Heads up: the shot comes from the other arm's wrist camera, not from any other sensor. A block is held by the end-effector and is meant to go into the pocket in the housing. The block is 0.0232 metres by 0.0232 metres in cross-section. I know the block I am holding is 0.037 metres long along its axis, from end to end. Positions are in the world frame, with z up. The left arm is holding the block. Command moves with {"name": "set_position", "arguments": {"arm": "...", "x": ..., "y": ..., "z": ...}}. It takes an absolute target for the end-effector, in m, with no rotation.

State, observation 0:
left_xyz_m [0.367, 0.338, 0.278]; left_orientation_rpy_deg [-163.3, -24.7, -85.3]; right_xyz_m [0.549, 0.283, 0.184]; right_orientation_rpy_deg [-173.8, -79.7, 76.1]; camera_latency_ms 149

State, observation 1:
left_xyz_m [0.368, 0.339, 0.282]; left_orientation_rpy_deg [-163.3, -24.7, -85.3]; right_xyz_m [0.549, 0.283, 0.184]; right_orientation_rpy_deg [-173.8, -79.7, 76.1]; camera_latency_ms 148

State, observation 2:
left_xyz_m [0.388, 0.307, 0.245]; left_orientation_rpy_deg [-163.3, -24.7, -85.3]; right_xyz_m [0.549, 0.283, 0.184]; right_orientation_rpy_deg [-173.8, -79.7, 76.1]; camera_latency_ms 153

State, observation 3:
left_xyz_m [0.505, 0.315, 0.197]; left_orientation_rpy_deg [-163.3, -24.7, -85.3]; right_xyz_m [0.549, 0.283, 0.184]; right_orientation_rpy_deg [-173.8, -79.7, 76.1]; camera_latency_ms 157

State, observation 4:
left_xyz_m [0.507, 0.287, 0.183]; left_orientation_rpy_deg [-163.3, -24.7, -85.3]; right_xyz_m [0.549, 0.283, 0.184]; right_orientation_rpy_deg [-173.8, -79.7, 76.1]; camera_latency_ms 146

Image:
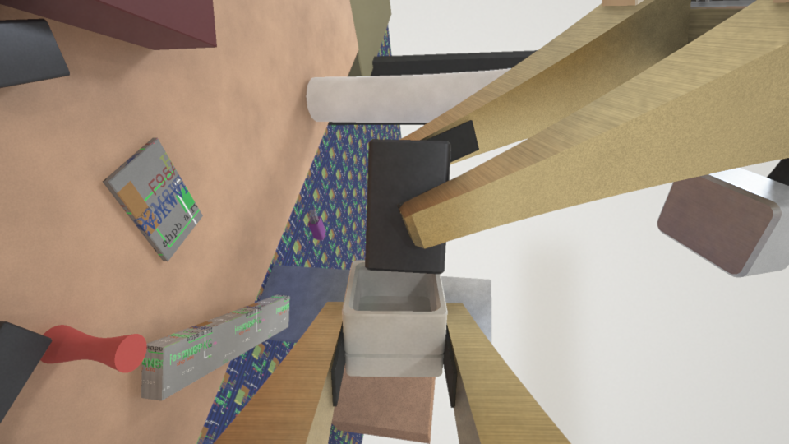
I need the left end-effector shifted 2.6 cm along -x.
{"name": "set_position", "arguments": {"arm": "left", "x": 0.481, "y": 0.287, "z": 0.183}}
